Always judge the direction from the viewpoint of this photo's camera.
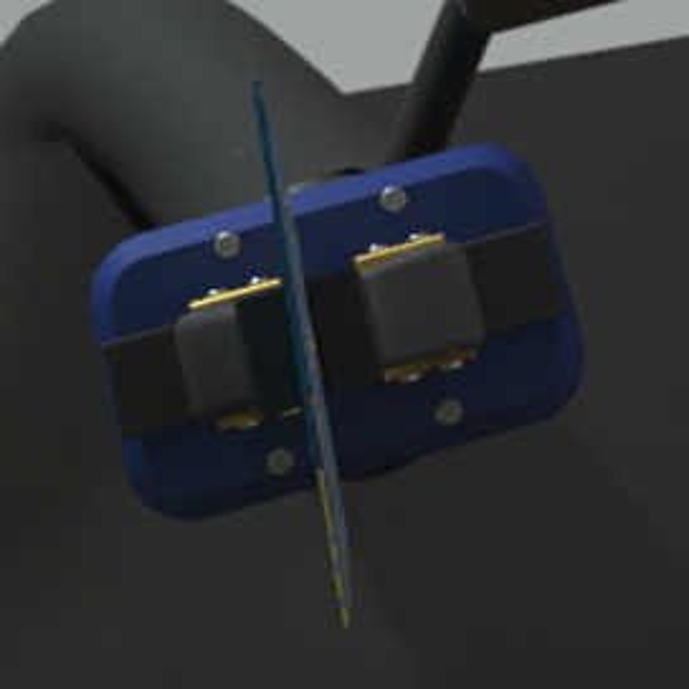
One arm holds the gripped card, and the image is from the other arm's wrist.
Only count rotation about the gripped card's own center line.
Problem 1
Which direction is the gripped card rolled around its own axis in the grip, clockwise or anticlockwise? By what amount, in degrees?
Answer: clockwise, 4°
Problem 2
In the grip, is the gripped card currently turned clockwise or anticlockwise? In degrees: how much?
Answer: clockwise, 4°
